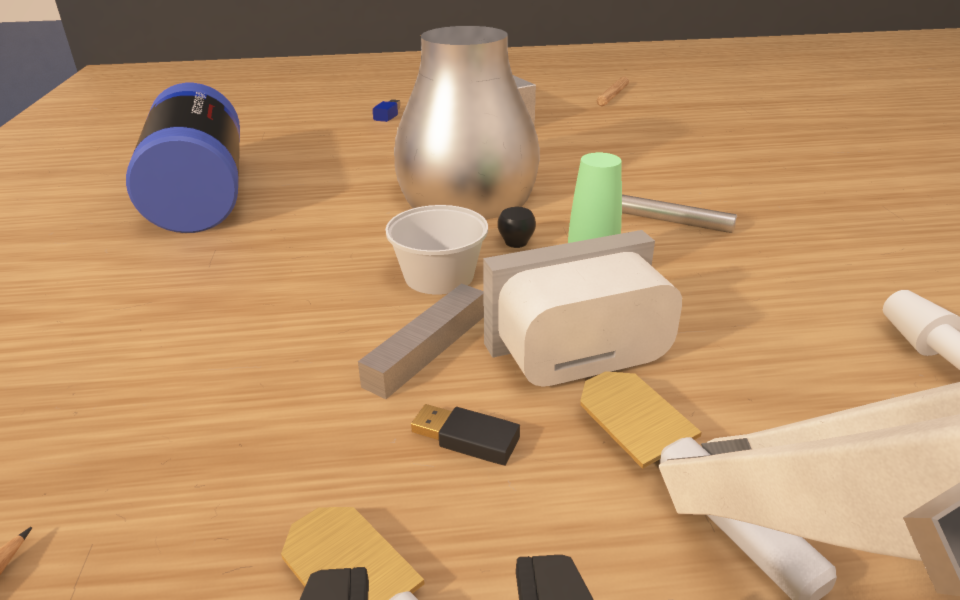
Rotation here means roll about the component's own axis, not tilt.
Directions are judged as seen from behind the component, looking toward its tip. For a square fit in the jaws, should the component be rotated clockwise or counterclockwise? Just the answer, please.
clockwise
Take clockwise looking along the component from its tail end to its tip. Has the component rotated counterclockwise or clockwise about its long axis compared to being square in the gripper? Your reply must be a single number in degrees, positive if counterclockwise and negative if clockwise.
6
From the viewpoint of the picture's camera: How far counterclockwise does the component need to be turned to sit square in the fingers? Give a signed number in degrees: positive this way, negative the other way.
-6
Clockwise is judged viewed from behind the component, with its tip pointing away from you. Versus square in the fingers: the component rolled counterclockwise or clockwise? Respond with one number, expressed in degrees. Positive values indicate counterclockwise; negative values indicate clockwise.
6
